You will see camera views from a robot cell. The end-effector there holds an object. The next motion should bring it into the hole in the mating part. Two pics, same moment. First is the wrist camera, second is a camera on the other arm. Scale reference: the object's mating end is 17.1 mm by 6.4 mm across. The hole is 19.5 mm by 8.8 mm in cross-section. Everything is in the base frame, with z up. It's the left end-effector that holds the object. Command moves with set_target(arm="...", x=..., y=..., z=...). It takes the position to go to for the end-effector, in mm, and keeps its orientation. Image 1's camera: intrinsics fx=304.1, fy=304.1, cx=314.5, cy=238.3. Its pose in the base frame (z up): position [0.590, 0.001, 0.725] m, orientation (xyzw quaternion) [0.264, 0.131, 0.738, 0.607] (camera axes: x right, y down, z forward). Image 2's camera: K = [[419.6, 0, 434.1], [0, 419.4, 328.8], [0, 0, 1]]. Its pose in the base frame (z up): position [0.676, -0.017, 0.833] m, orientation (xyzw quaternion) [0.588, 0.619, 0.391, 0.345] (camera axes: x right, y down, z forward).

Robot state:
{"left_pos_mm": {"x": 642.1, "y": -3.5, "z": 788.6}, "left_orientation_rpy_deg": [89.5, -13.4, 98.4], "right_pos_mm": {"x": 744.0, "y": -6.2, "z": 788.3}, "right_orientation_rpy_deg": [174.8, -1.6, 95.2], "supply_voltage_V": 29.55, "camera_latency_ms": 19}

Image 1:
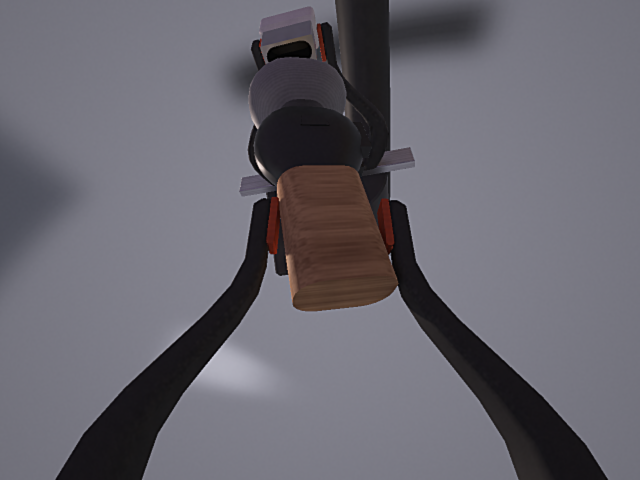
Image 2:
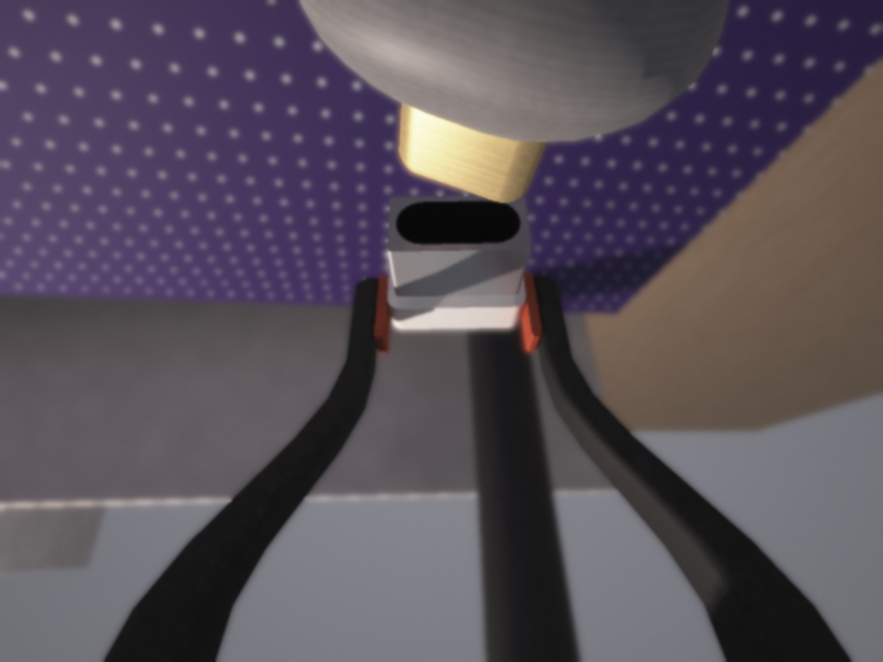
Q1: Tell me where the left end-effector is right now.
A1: {"x": 642.1, "y": -3.5, "z": 788.6}
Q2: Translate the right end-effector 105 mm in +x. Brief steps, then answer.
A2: Now at {"x": 744.0, "y": -6.2, "z": 788.3}
Move by {"x": 105.0, "y": 0.0, "z": 0.0}
x: 744.0 + 105.0 = 849.0
y: -6.2 + 0.0 = -6.2
z: 788.3 + 0.0 = 788.3
Final answer: set_target(arm="right", x=849.0, y=-6.2, z=788.3)
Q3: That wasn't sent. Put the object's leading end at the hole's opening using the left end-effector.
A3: set_target(arm="left", x=654.0, y=-2.5, z=786.3)
